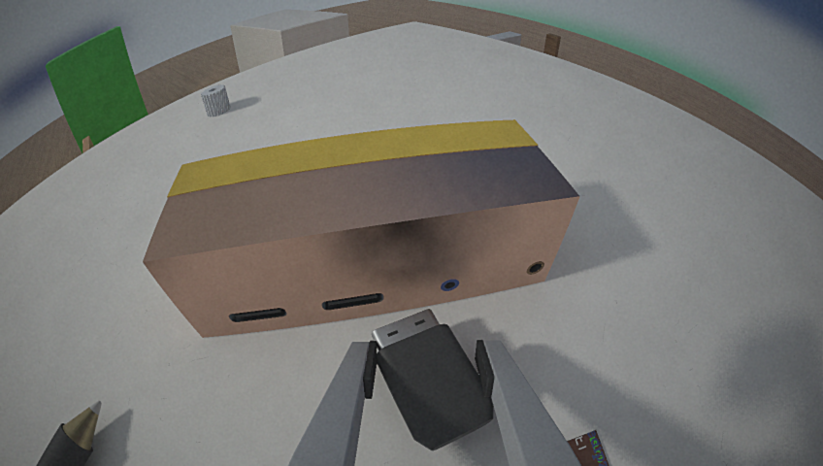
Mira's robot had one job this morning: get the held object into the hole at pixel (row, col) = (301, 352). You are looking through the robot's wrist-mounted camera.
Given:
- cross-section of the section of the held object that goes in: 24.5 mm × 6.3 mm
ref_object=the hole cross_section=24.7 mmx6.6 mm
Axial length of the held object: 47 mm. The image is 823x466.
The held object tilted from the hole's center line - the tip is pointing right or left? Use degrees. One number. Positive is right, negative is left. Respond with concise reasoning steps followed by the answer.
Tip at x=401, y=322
30 mm back along its center line: x=438, y=392
If it were straight, that would be at x=419, y=397
The difference has a component of 20.1 px right
At about 2.99 px/mm, that's 20.1 / 2.99 = 6.7 mm
Its tail end leans asin(6.7 / 30) = 13° that way, so its tip points left
Final answer: -13
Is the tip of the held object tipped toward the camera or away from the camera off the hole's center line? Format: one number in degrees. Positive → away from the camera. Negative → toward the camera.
-2
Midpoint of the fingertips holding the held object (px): x=426, y=350
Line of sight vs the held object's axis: 64°
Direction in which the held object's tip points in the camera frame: [-0.43, -0.66, 0.61]
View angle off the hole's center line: 55°
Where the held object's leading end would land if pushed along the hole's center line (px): x=395, y=294
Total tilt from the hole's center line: 13°
